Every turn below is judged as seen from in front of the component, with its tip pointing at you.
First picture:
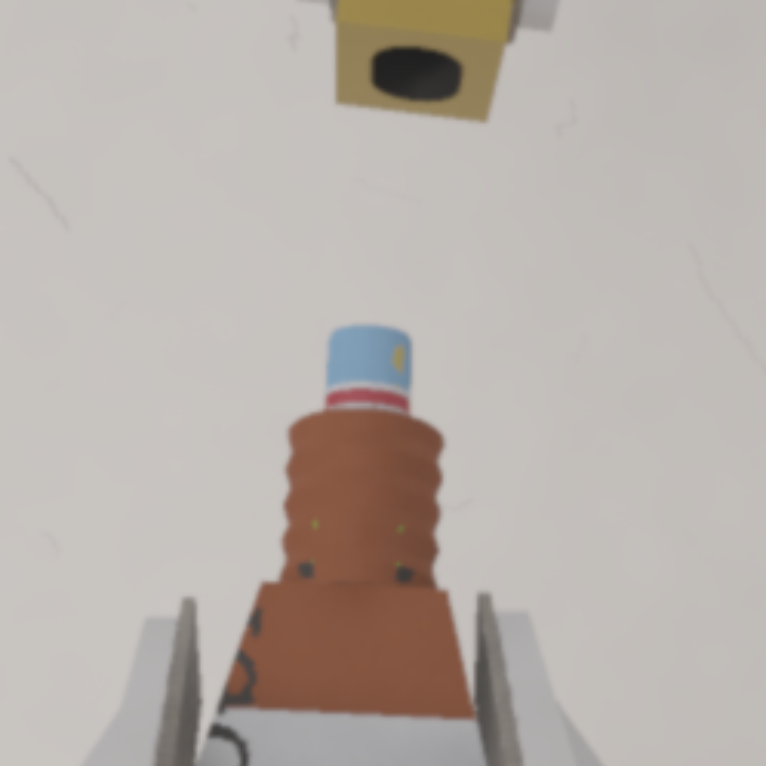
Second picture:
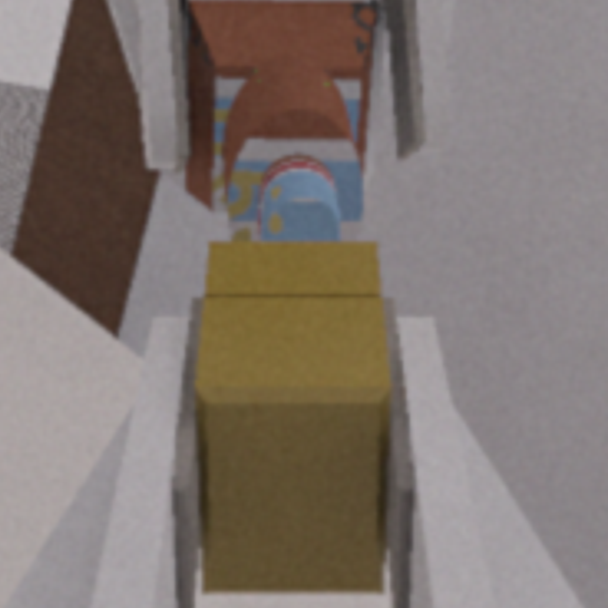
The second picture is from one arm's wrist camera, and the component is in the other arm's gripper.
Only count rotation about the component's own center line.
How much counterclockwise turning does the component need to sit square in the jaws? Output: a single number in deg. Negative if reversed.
+2
